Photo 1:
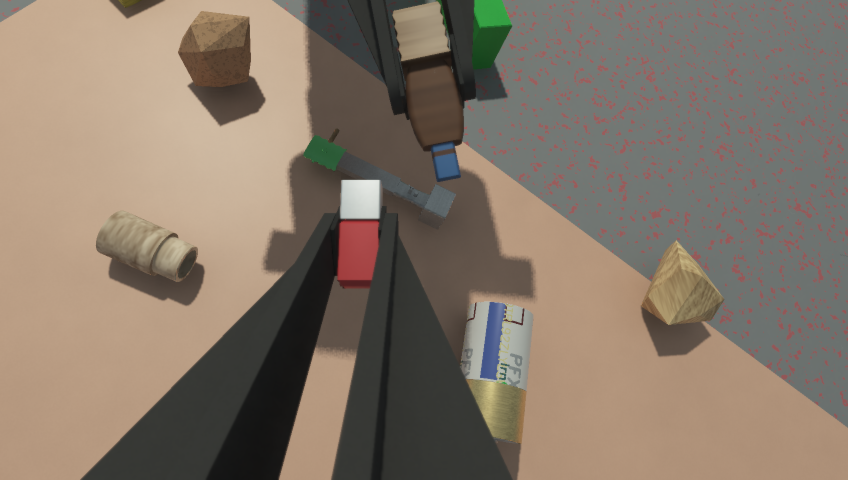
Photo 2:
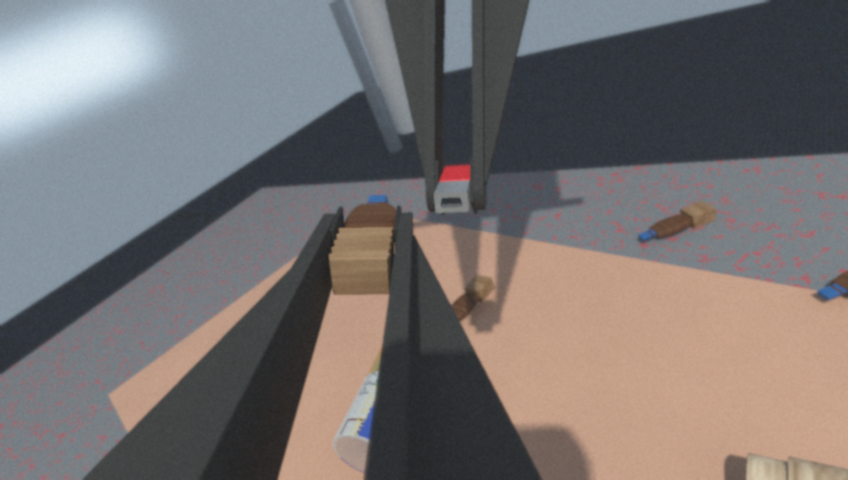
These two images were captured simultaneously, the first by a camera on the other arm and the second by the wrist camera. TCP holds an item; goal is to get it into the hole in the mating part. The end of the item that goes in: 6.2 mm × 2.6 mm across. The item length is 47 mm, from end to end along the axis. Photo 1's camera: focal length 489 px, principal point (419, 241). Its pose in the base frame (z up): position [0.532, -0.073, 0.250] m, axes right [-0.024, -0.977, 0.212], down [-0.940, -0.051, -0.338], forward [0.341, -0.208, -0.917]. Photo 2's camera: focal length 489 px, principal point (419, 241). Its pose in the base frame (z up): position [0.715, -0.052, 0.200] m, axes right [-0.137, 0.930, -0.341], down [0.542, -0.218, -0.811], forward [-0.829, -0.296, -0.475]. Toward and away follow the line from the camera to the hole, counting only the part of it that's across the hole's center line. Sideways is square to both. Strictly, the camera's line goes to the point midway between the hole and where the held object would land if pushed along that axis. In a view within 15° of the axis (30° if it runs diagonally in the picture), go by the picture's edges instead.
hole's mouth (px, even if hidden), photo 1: (362, 184)
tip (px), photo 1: (448, 178)
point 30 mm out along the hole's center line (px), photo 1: (365, 78)
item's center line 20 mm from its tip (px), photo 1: (434, 106)
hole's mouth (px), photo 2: (451, 202)
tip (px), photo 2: (378, 198)
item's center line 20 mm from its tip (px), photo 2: (371, 225)
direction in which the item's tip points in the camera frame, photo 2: [0.01, -0.43, 0.90]
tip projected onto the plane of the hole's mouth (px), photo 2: (378, 198)
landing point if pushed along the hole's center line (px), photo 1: (448, 180)
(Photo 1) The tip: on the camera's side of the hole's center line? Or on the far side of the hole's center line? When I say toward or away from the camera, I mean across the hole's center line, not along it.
camera's side
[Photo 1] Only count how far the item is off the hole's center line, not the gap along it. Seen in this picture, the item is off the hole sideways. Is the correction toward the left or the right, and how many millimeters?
Toward the left, 22 mm
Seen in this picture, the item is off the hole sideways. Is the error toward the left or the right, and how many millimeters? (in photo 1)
Toward the right, 22 mm
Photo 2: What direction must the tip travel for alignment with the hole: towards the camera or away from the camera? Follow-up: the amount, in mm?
9 mm towards
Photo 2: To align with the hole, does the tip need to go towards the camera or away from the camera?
towards
